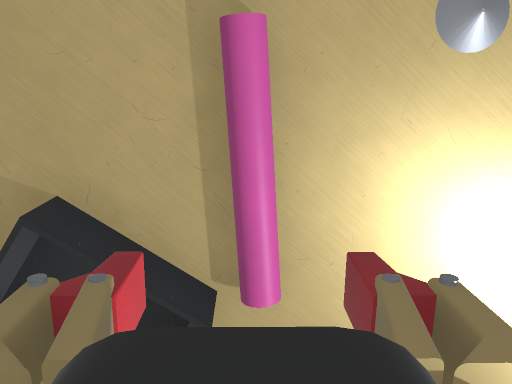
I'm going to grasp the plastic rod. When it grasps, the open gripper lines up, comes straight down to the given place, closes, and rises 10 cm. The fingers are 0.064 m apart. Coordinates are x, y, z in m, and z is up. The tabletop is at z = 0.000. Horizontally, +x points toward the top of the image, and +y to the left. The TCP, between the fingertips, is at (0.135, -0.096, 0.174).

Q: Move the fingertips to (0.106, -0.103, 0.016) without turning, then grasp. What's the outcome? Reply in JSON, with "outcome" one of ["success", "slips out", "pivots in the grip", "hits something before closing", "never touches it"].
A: {"outcome": "success"}

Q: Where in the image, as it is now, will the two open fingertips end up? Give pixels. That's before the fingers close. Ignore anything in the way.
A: (211, 217) and (302, 218)

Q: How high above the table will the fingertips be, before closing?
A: 0.016 m
